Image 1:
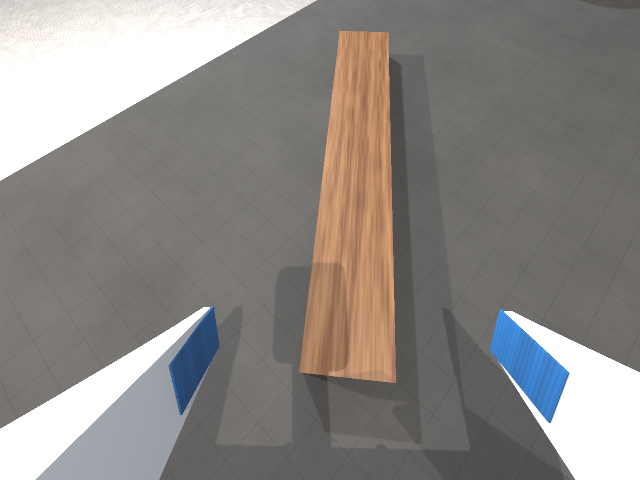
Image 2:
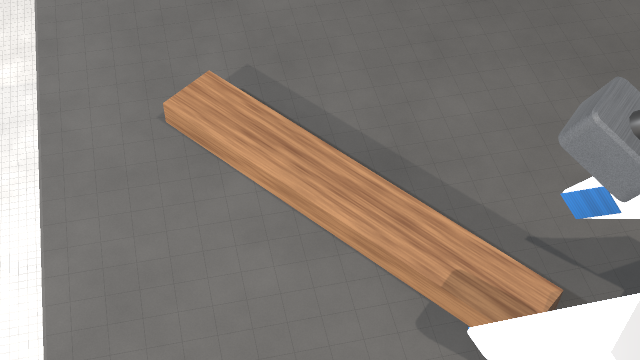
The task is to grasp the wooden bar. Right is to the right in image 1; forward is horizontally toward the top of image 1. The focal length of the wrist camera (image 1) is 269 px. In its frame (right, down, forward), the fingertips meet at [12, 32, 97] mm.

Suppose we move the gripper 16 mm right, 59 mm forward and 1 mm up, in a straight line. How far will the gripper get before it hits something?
All the way

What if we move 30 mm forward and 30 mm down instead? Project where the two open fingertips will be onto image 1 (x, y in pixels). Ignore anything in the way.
[248, 273] and [443, 275]

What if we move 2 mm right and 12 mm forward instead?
[227, 294] and [490, 297]

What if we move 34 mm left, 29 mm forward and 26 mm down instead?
[178, 273] and [377, 275]
